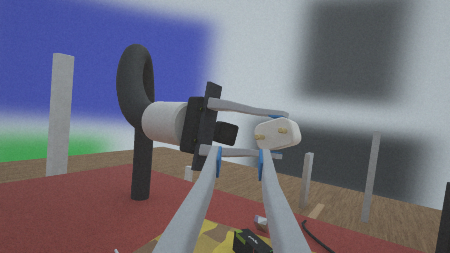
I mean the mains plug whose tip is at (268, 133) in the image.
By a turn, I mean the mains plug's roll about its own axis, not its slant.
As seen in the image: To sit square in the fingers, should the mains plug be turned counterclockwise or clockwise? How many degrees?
24 deg clockwise
